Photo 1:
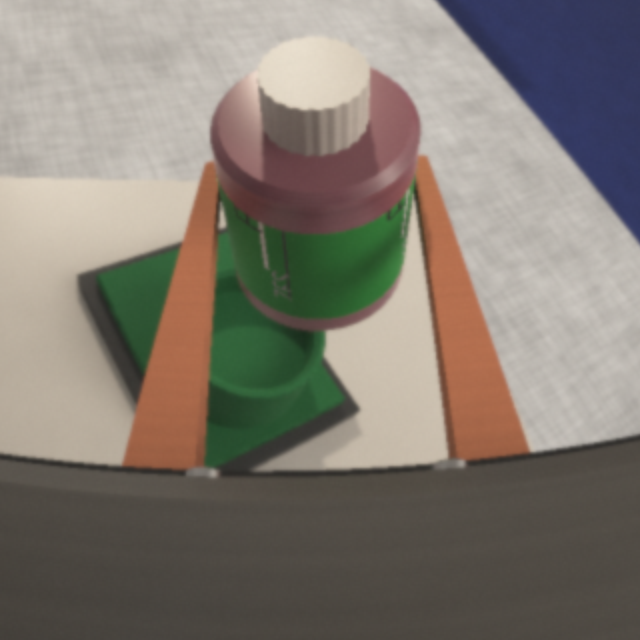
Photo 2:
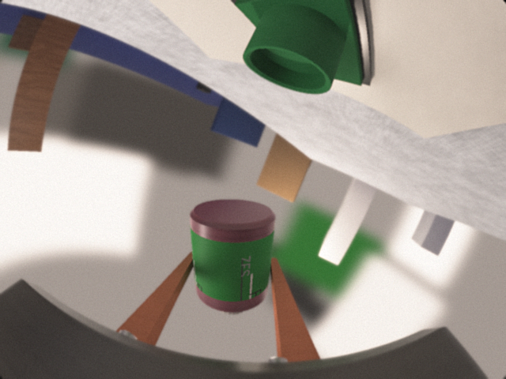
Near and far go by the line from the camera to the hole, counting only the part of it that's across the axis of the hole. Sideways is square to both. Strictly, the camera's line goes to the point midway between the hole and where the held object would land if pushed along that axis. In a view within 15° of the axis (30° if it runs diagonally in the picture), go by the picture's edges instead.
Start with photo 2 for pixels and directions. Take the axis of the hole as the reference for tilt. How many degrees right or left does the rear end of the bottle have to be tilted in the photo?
17.8° left.
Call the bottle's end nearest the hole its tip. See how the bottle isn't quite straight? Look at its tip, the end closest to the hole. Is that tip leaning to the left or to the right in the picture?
Left
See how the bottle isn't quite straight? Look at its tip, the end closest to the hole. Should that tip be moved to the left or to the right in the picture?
Right
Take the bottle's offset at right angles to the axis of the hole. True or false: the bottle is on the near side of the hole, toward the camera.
True
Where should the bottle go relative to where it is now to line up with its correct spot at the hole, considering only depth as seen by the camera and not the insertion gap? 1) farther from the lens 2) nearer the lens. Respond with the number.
1
